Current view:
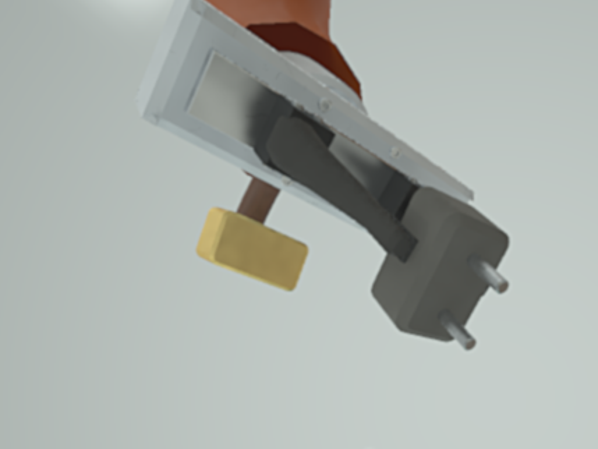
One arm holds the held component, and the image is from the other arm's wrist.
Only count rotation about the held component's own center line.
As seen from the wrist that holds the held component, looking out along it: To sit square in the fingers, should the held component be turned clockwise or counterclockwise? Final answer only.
Counterclockwise
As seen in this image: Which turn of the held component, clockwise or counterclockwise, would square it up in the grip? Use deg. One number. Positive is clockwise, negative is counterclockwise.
6.7
